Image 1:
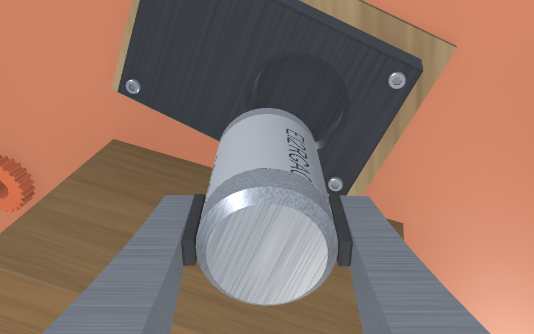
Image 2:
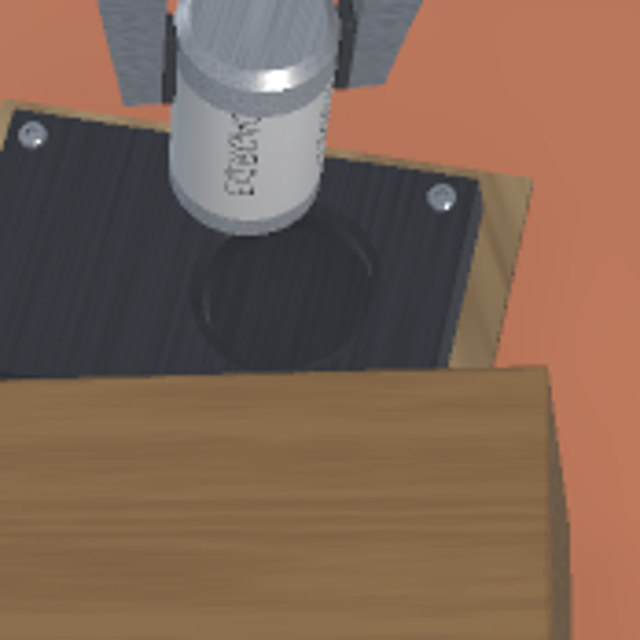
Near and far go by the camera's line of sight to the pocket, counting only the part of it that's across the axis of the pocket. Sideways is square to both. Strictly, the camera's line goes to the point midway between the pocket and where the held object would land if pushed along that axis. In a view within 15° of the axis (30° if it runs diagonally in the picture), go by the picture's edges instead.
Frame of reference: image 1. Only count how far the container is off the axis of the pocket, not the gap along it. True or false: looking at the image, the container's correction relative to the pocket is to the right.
True
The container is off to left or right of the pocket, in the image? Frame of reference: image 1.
Left
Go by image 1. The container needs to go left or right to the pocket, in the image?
Right
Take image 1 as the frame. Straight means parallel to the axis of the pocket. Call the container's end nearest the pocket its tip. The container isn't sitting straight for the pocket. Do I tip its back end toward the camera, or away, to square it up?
Away
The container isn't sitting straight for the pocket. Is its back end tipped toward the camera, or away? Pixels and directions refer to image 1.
Toward
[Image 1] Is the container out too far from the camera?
No
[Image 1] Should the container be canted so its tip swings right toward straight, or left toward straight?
Right
